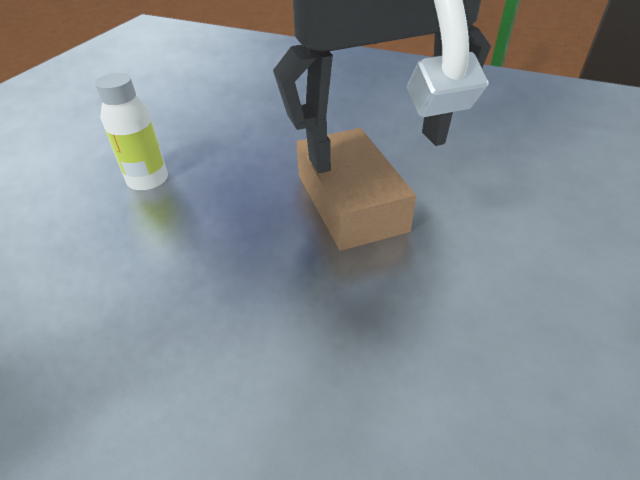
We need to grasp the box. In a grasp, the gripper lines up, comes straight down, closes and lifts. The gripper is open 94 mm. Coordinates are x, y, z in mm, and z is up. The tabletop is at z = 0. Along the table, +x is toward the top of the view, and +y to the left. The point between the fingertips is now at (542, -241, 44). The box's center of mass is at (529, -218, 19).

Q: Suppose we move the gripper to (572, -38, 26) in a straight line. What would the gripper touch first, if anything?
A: The box
